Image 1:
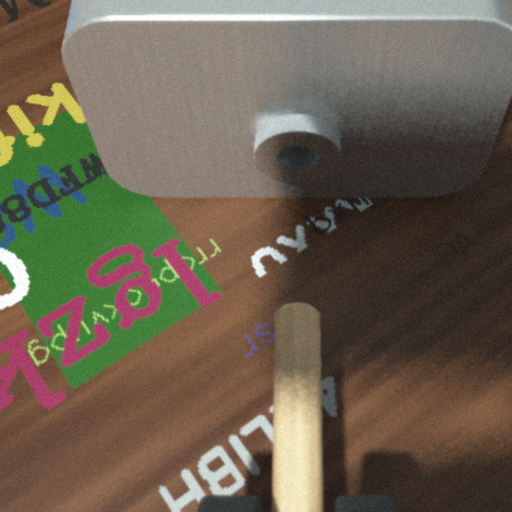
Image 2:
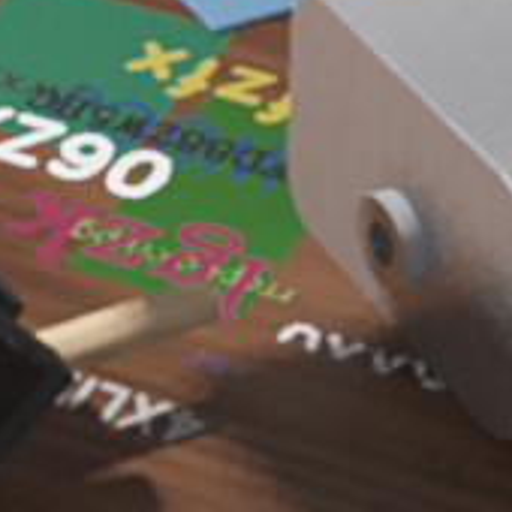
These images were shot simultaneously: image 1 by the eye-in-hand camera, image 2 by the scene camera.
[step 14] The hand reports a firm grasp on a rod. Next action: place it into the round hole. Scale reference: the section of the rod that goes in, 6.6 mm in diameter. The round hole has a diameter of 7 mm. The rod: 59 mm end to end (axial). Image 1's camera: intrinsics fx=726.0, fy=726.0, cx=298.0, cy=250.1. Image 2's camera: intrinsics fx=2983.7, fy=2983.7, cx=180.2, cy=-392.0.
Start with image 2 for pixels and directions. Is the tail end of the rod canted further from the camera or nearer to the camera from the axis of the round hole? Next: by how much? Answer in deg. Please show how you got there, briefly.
Tip at (214, 297)
20 mm back along its center line: (88, 341)
If it were straight, that would be at (88, 337)
The difference has a component of 0.9 px further from the camera
At about 2.4 px/mm, that's 0.9 / 2.4 = 0.4 mm
Its tail end leans asin(0.4 / 20) = 1° that way, so its tip points nearer to the camera
Answer: further, 1 degree
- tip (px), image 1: (297, 309)
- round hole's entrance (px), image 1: (297, 158)
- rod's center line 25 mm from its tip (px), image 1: (297, 484)
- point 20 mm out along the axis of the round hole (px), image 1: (297, 264)
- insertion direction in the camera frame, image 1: [0.00, -0.87, 0.49]
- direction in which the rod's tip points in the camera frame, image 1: [0.00, -0.89, 0.46]
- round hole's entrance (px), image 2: (381, 244)
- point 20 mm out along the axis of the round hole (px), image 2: (261, 282)
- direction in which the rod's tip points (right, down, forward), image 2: [0.89, -0.22, 0.41]
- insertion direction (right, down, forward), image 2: [0.89, -0.18, 0.42]
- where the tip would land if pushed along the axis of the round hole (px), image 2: (380, 244)
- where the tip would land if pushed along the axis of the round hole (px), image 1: (297, 159)

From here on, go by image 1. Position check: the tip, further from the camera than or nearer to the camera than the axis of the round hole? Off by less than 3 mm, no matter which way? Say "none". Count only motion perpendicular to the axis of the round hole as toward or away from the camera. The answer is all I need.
none

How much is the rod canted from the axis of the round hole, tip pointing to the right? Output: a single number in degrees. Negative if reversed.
0
